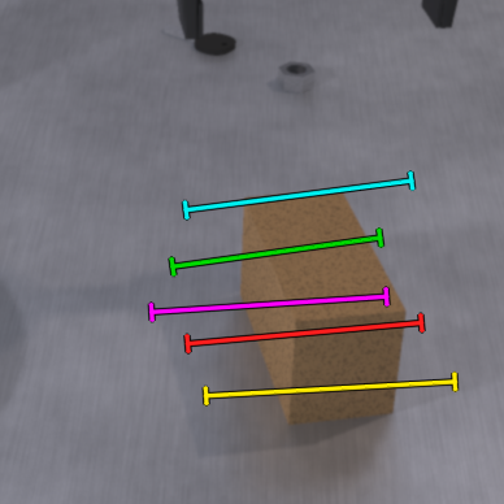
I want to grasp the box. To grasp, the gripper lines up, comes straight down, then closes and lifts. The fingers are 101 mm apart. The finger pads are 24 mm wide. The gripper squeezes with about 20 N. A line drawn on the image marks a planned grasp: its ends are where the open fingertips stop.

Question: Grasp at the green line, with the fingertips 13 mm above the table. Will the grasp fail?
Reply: Yes
